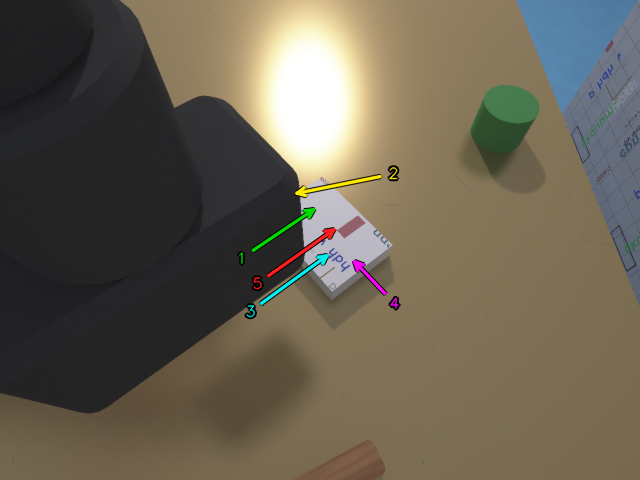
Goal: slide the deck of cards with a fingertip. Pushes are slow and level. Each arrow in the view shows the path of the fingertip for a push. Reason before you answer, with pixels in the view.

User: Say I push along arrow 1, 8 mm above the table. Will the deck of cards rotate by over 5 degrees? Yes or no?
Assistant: Center of mass: [326, 234]
Path: [253, 250] to [313, 209]
Looking along the push, its line passes 25 mm left of the center of mass.
Pushing on the left turns it clockwise.
Answer: Yes
